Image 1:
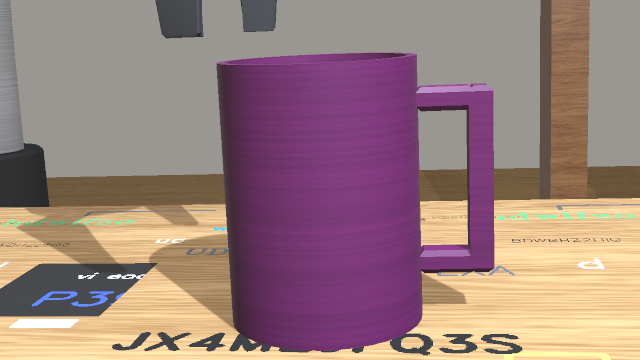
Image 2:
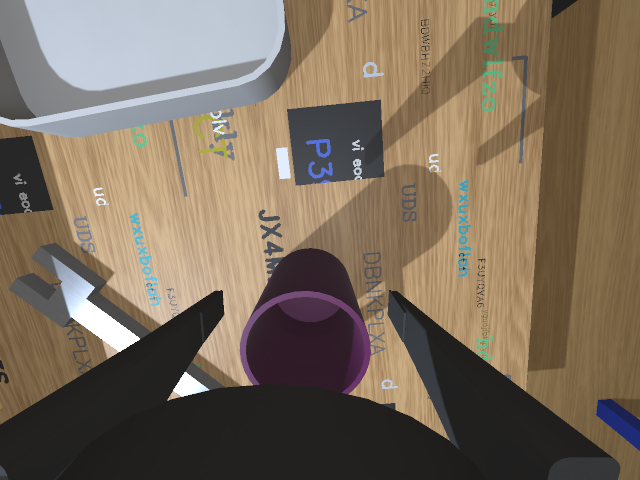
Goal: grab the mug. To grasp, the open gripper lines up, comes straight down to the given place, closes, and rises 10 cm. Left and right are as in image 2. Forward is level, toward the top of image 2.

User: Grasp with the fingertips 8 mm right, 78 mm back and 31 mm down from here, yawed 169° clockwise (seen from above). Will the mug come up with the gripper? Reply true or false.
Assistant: true
